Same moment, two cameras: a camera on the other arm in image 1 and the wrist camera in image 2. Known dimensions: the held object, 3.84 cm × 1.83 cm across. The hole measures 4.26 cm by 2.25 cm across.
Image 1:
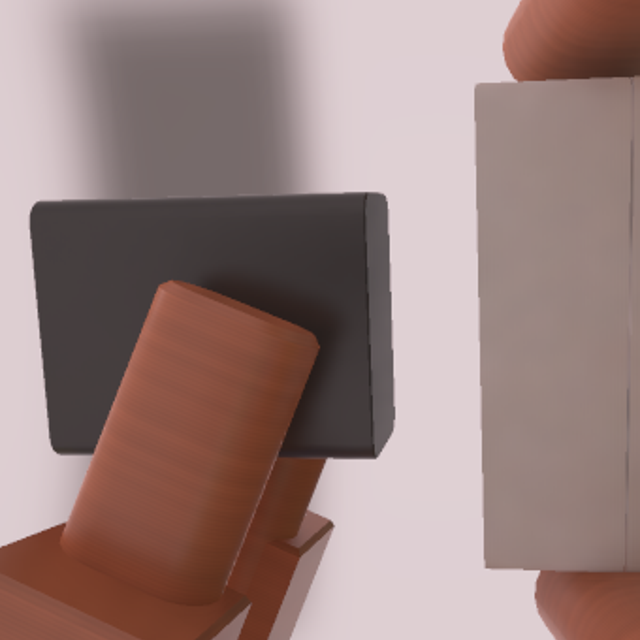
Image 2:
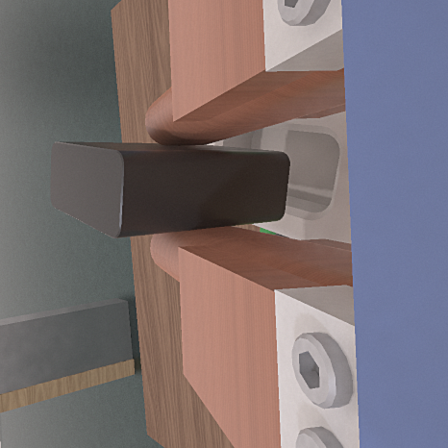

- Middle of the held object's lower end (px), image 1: (381, 322)
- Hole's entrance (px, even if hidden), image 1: (488, 312)
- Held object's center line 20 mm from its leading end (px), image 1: (252, 322)
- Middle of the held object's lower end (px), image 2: (231, 178)
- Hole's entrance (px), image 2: (266, 164)
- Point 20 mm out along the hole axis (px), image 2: (218, 165)
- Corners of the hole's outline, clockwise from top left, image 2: (221, 123), (338, 135), (323, 217), (213, 186)
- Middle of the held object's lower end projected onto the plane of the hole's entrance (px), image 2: (269, 177)
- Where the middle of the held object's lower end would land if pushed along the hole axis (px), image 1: (490, 321)
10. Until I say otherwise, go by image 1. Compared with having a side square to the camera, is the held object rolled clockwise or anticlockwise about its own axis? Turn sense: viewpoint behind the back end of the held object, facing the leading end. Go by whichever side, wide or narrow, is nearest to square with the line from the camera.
Clockwise
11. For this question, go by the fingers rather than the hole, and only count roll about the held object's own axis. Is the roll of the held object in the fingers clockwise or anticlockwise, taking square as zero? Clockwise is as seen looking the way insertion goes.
Clockwise
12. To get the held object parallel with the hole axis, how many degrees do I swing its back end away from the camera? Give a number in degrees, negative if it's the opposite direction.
0
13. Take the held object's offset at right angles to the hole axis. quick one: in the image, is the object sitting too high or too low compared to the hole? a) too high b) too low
b
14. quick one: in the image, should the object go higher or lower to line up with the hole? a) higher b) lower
a
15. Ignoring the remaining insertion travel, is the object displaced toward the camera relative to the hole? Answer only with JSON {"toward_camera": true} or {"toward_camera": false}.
{"toward_camera": false}
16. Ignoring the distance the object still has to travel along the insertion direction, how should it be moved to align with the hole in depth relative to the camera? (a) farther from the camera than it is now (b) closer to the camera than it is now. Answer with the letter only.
b
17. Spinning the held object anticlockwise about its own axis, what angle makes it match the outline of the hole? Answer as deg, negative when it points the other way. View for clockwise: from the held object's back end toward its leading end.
-3
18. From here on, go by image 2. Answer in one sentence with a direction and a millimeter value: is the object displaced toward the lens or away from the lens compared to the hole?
It is displaced 1.3 mm toward the lens.
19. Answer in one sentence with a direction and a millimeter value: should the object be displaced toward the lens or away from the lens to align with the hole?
It should be displaced 1.3 mm away from the lens.
